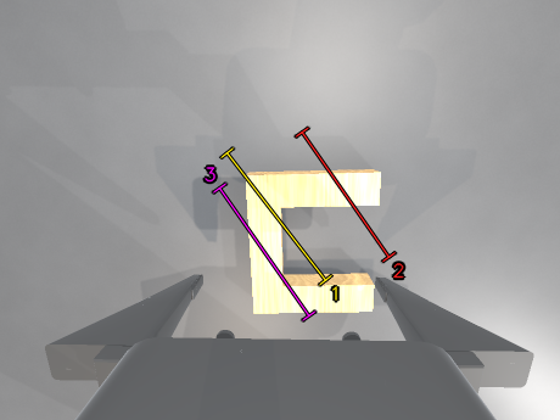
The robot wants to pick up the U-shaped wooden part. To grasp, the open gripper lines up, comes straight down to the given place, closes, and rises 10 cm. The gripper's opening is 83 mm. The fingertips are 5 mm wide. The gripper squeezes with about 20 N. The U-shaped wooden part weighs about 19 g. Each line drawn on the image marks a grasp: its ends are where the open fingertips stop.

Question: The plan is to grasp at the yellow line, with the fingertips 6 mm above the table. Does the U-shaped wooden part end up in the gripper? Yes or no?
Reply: No
